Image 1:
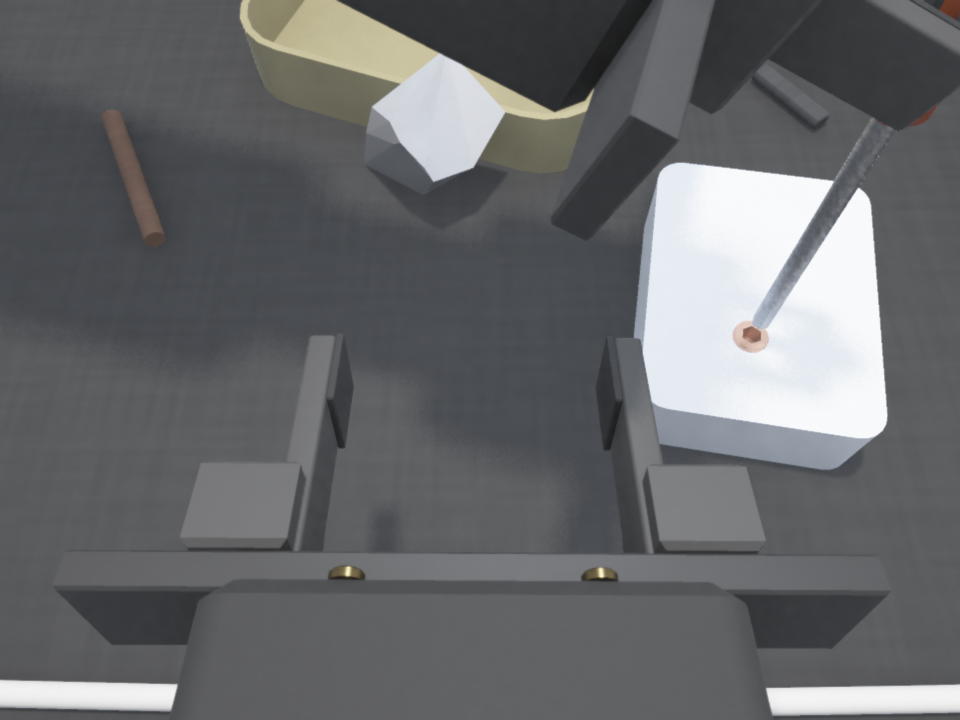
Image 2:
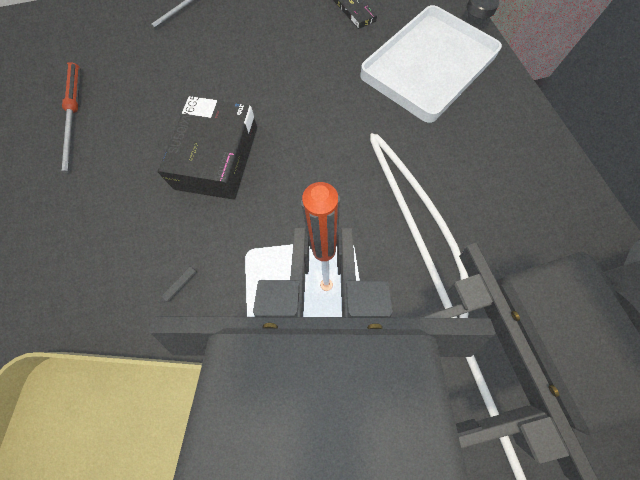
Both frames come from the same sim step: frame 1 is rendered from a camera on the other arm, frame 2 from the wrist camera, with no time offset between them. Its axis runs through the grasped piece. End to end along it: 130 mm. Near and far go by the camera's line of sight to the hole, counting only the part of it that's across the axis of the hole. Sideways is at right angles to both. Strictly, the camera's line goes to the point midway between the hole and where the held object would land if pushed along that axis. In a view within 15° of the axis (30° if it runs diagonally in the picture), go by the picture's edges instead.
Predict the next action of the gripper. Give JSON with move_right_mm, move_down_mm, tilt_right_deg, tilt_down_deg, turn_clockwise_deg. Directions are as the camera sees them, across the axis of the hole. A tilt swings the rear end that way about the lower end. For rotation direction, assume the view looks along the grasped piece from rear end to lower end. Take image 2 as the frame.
{"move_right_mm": 0.2, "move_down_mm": 0.2, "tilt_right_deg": 2, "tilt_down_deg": 1, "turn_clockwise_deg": -7}
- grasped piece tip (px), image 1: (759, 323)
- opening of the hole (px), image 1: (751, 334)
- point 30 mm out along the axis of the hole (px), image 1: (791, 270)
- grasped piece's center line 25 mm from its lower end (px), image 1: (795, 265)
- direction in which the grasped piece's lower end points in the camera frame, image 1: [0.00, 0.49, 0.87]
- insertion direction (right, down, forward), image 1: [0.02, 0.46, 0.89]
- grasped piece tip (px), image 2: (326, 282)
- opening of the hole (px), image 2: (326, 284)
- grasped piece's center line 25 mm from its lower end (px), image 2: (325, 273)
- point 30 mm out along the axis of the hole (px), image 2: (327, 274)
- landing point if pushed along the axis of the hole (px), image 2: (326, 284)
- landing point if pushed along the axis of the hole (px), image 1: (752, 334)
